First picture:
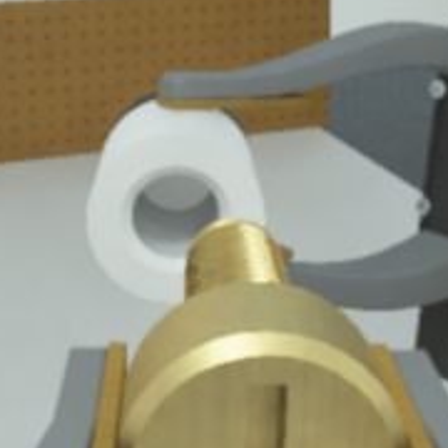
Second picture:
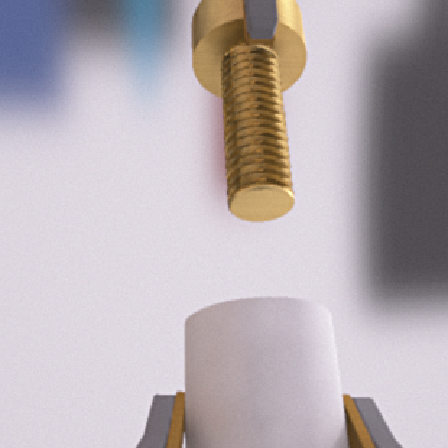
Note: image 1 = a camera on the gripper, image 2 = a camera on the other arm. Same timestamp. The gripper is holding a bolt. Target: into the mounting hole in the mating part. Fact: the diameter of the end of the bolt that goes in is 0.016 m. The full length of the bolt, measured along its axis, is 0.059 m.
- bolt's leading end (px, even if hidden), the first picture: x=233, y=263
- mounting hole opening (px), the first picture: x=176, y=219
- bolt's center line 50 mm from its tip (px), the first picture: x=257, y=432
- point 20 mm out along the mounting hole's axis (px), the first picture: x=175, y=259
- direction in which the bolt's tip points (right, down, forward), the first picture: [-0.04, -0.18, 0.98]
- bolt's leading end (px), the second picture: x=261, y=206
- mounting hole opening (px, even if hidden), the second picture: x=257, y=323
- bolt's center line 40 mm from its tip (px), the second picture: x=250, y=74
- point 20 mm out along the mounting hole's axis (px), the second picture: x=251, y=244
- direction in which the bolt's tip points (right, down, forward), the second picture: [0.05, 0.89, -0.45]
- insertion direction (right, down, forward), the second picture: [0.05, 0.89, -0.45]
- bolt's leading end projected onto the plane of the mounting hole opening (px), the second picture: x=270, y=309
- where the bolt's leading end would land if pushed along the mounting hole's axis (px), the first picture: x=226, y=213
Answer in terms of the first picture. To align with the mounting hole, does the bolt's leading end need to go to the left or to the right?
left
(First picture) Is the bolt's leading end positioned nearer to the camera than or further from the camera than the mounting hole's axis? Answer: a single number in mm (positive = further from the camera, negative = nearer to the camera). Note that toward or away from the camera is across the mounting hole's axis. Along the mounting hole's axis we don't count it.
-1
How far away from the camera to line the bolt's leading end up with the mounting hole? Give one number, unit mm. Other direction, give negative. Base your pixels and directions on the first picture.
+1
